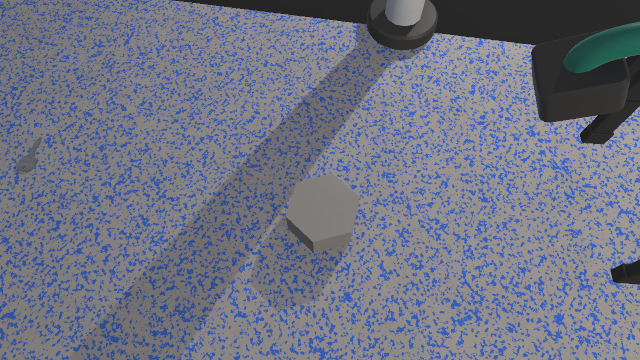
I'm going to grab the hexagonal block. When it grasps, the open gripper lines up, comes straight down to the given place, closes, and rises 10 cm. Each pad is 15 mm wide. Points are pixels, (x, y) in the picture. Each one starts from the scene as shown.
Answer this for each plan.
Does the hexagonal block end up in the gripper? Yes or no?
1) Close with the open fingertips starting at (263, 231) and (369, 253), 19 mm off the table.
No
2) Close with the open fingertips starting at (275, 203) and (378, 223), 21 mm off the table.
Yes
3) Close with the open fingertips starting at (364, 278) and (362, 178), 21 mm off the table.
No
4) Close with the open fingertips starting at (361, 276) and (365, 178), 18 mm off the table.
No
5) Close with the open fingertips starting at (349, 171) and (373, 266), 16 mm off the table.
No
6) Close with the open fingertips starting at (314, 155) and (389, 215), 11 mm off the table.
No
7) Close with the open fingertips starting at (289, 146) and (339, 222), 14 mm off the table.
No
